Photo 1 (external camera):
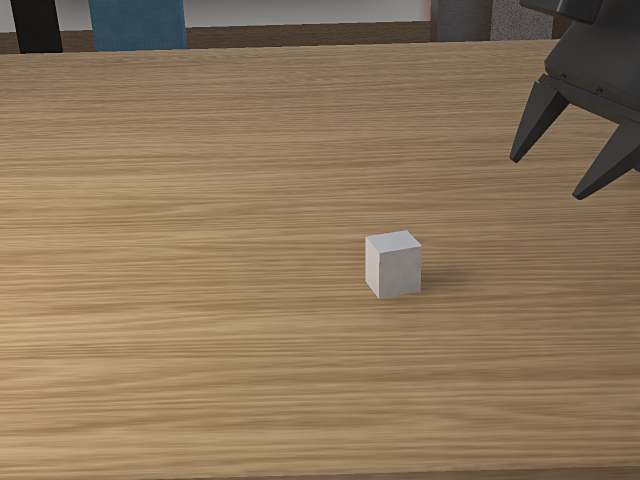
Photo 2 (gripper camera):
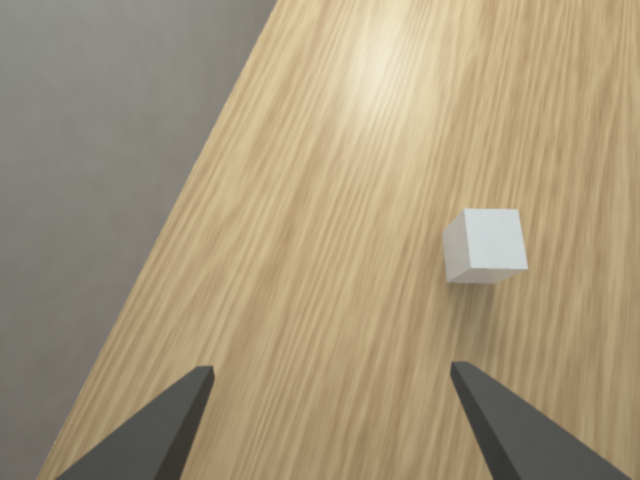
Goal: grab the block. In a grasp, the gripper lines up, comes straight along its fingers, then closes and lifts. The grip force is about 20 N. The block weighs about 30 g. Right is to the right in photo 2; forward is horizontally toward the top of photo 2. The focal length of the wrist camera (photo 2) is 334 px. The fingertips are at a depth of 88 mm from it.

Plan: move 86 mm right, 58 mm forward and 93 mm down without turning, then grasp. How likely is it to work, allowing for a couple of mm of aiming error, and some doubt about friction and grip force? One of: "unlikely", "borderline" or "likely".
likely

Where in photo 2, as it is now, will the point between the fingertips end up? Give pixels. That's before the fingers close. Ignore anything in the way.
(479, 252)
